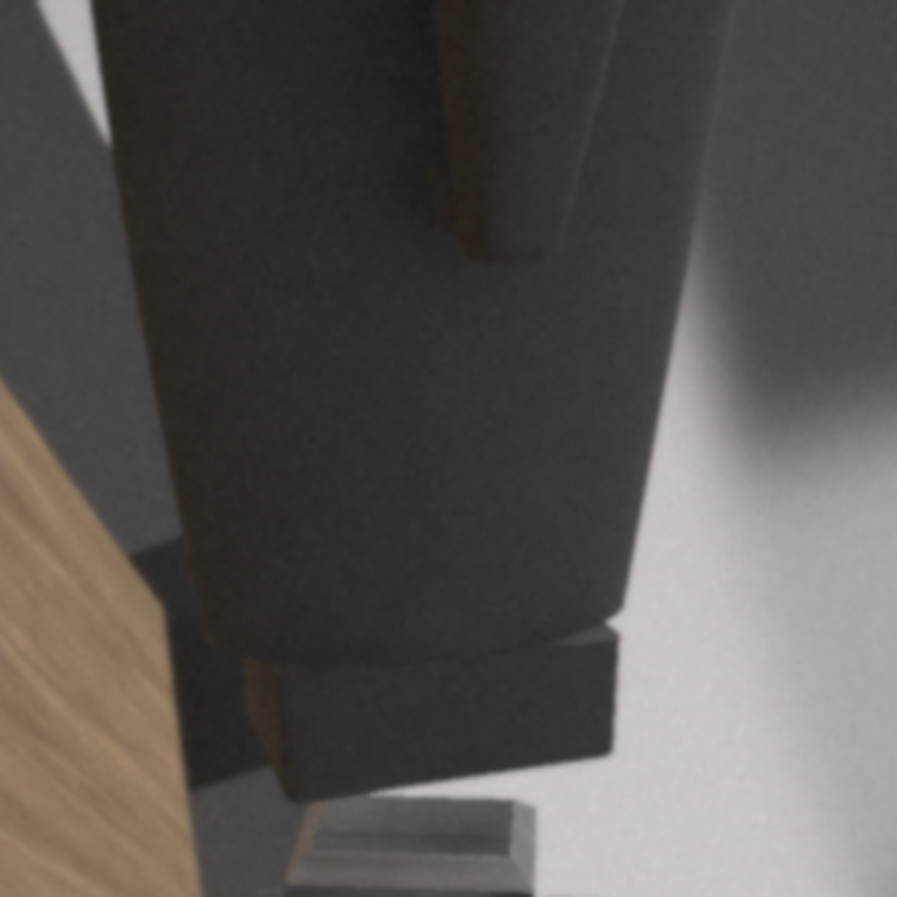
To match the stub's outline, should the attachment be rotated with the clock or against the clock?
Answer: with
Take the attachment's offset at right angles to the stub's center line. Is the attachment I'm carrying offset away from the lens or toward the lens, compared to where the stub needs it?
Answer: It's offset away from the lens.
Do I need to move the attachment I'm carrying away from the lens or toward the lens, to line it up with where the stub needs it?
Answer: I need to move it toward the lens.
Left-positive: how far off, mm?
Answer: -0.8 mm
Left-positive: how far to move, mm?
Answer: 0.8 mm
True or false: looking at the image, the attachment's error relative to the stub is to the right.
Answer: True
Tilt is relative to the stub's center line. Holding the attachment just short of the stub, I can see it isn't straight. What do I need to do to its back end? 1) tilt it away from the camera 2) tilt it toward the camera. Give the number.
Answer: 2
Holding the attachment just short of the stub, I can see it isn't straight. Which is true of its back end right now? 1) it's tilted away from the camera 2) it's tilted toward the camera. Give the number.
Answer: 1
